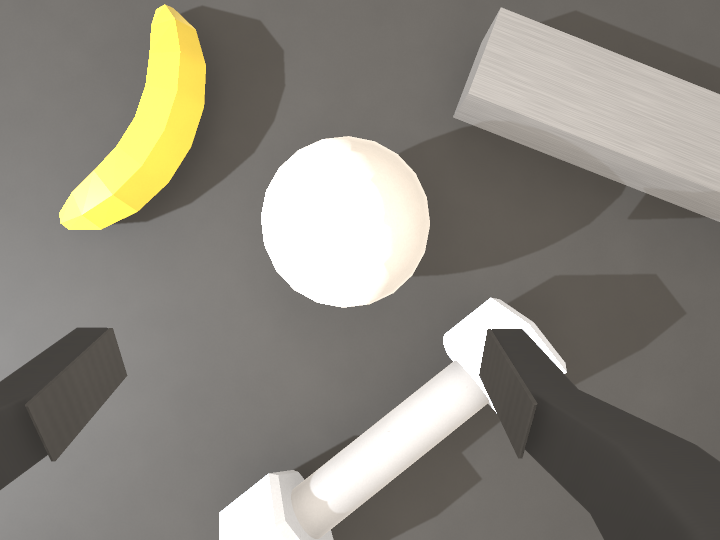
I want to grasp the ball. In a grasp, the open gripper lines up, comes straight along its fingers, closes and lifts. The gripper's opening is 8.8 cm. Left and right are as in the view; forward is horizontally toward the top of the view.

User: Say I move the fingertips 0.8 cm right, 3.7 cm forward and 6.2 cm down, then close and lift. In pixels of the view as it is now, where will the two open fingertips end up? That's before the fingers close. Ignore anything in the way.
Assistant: (235, 231) and (447, 233)

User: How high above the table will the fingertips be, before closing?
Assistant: 4.6 cm

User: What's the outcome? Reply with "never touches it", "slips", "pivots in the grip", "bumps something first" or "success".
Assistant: success

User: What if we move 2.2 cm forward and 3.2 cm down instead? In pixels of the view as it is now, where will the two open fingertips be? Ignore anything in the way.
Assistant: (183, 263) and (447, 265)

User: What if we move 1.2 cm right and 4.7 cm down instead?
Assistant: (234, 325) and (470, 326)

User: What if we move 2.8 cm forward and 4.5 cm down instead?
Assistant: (198, 249) and (438, 250)

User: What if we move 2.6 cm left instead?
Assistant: (10, 352) and (377, 353)

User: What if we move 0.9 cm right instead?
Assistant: (158, 352) and (518, 352)

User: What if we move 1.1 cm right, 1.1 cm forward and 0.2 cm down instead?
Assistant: (169, 306) and (521, 308)
